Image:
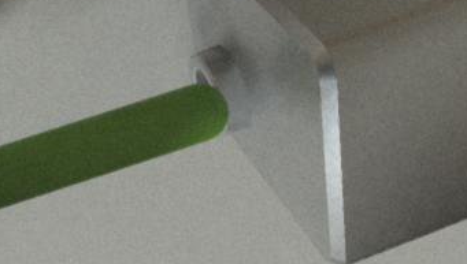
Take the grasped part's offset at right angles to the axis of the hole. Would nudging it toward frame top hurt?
No
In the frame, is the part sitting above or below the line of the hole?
Below
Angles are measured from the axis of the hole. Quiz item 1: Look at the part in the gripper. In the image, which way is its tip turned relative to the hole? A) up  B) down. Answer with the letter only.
B
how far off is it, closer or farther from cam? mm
closer, 9.2 mm
